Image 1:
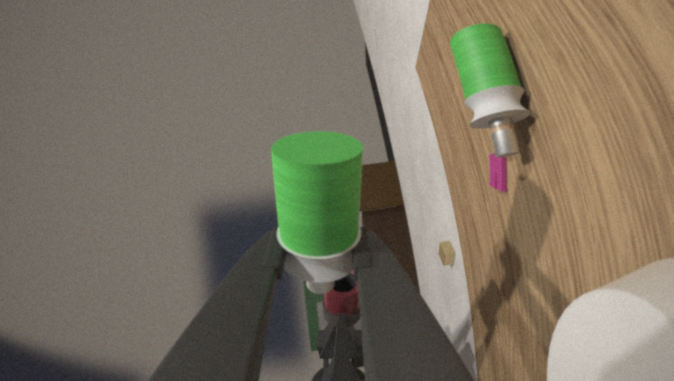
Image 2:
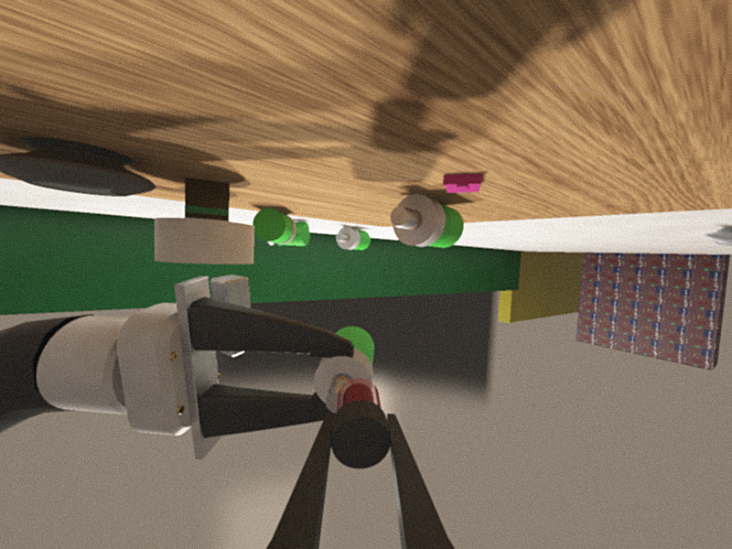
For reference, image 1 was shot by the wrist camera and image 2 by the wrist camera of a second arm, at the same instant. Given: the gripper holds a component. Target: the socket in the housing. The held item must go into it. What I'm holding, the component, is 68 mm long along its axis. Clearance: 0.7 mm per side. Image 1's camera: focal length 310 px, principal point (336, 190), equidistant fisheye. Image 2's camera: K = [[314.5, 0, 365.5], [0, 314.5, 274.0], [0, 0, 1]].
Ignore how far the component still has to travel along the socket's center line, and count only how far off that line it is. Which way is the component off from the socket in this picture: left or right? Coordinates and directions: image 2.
left
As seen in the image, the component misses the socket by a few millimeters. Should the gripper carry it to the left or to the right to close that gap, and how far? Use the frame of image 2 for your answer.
To the right, 10.4 mm
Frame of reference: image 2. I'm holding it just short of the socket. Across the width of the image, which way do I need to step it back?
To the right.
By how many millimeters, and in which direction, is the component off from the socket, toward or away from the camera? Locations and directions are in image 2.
10.9 mm away from the camera
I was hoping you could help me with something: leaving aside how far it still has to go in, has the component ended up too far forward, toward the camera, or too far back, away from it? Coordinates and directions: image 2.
back
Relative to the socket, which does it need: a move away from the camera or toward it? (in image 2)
toward
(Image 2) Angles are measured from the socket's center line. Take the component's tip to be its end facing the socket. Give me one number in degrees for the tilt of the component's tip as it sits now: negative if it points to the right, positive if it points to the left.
+8°
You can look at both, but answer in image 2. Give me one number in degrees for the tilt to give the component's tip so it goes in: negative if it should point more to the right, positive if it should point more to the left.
-8°
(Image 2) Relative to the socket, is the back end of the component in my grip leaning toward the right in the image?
Yes
